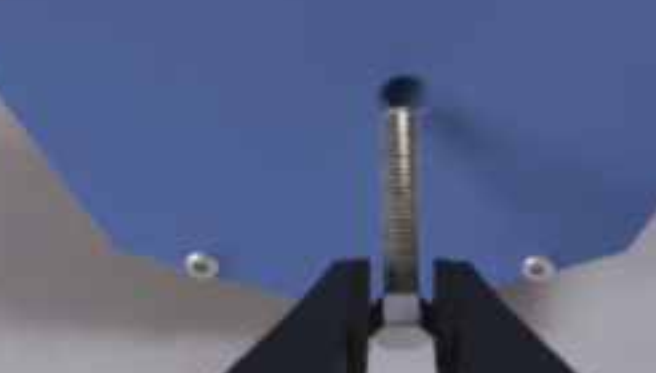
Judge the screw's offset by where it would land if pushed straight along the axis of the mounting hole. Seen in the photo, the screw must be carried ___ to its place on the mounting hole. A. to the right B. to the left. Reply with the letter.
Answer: A
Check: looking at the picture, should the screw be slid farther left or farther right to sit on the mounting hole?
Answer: Farther right
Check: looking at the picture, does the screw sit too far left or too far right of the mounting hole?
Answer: Too far left
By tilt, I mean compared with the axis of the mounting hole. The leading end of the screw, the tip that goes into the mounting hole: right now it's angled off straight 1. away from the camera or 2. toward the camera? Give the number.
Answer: 2
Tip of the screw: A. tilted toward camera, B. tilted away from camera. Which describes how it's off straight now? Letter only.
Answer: A
